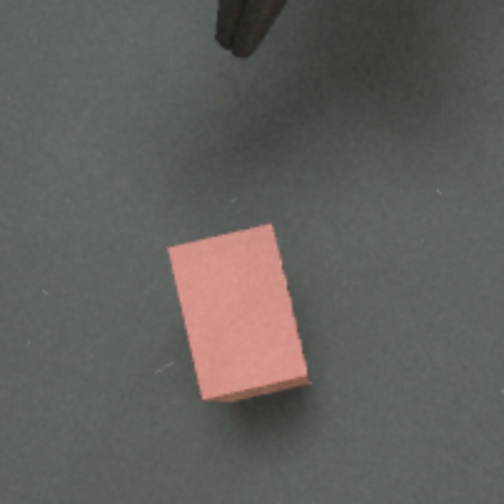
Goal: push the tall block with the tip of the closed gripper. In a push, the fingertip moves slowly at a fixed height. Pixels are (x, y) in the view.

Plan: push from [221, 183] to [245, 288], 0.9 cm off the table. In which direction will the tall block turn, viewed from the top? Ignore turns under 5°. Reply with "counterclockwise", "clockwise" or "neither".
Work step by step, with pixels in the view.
In the view, it goes mostly down.
The center of mass is at [248, 324]. Projected to the push's height, it's at [255, 332].
The push's line passes through the center of mass.
Pushing down, through the center of mass, slides it with almost no turn.
Answer: neither
